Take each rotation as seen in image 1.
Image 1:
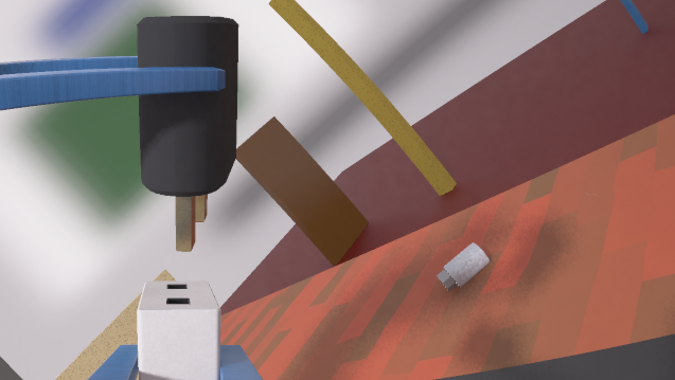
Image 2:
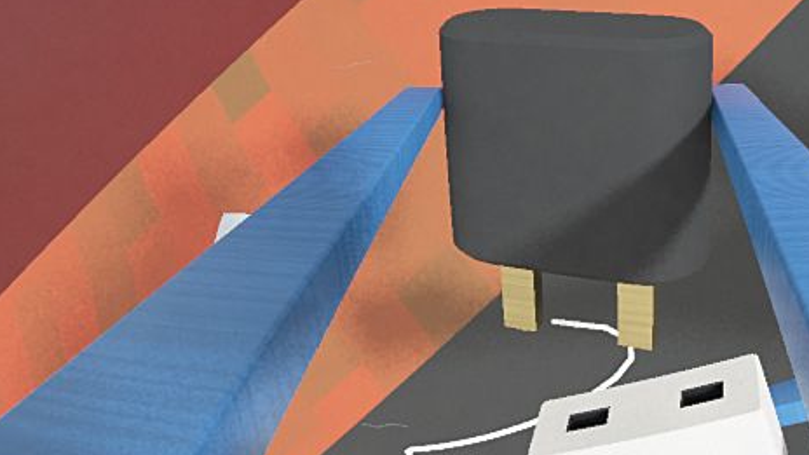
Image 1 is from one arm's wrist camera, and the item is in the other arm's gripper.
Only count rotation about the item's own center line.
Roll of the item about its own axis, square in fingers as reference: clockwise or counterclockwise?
clockwise
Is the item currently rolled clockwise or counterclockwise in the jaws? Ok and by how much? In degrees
17.3° clockwise
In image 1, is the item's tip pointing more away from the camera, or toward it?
away
